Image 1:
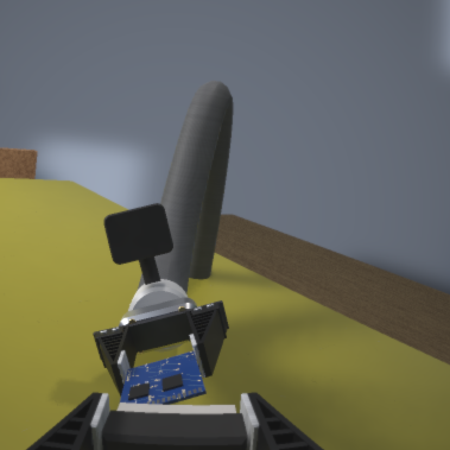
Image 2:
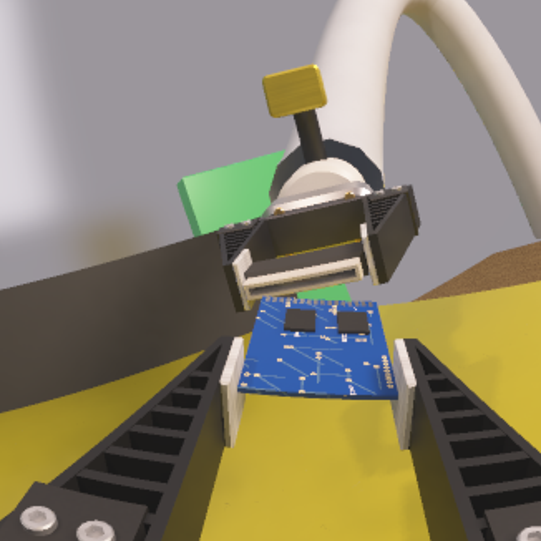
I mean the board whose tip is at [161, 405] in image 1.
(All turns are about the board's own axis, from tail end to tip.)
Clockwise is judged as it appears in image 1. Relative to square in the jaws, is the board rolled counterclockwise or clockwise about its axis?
Counterclockwise
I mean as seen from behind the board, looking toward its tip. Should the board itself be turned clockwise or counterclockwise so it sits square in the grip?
Counterclockwise
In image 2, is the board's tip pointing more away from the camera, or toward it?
Away
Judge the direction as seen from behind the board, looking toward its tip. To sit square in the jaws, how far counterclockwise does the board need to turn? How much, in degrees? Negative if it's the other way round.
+3
